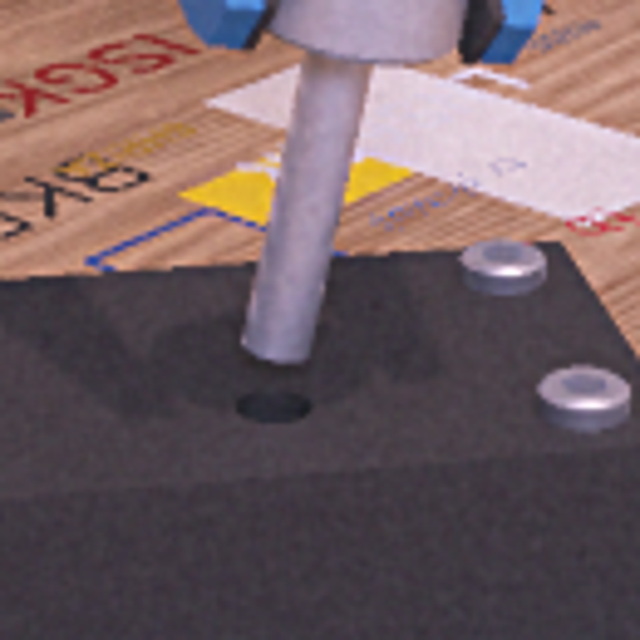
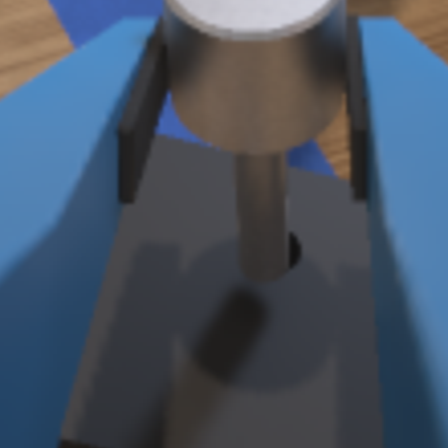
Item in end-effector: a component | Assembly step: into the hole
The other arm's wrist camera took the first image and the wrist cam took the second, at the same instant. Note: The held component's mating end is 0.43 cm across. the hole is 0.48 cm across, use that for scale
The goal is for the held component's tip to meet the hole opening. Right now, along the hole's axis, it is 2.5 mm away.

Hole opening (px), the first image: (273, 407)
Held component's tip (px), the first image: (275, 346)
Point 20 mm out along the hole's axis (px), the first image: (277, 103)
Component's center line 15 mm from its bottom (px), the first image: (324, 125)
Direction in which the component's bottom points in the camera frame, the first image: [-0.21, 0.93, 0.30]
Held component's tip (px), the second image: (264, 262)
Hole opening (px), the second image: (275, 248)
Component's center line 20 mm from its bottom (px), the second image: (258, 105)
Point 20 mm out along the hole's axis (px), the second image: (314, 108)
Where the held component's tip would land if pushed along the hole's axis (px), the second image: (259, 278)
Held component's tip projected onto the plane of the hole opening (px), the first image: (275, 383)

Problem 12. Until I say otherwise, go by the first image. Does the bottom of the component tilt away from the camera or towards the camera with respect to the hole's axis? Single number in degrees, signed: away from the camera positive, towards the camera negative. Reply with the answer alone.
-0.4

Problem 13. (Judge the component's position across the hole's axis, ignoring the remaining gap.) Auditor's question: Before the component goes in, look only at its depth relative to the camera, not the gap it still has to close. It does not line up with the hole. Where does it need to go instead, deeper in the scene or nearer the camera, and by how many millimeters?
Nearer the camera, 3.5 mm

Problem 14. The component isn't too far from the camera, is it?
Yes, it is.

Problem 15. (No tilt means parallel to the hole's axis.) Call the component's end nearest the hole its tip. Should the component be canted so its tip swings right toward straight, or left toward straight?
Right

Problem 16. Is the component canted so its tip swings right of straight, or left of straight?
Left

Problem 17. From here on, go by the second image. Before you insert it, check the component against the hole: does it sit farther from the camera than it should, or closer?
Closer
